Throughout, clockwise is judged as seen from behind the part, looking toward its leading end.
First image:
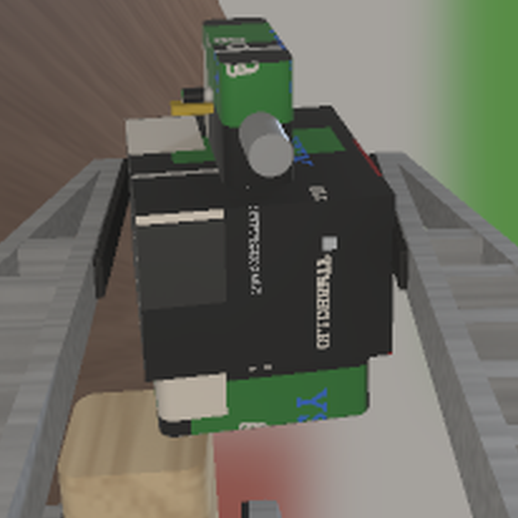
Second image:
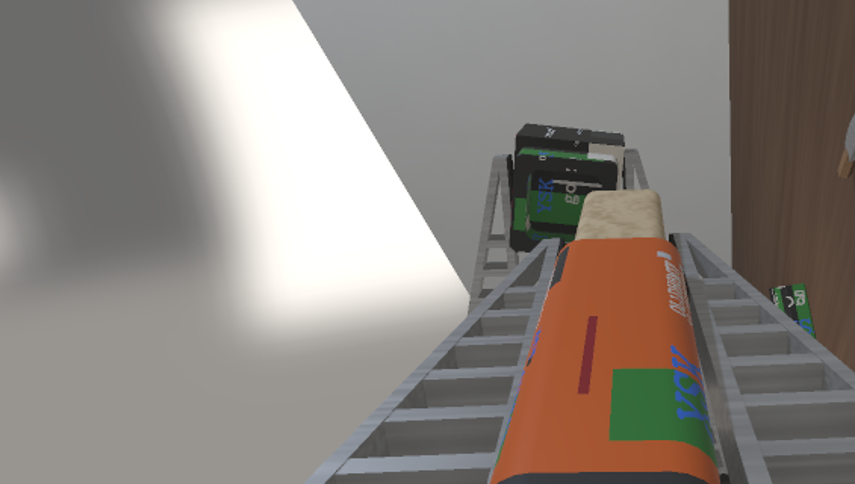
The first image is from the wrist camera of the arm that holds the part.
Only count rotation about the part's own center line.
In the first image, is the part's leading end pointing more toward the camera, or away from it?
away
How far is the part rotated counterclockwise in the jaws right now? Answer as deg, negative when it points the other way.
+8
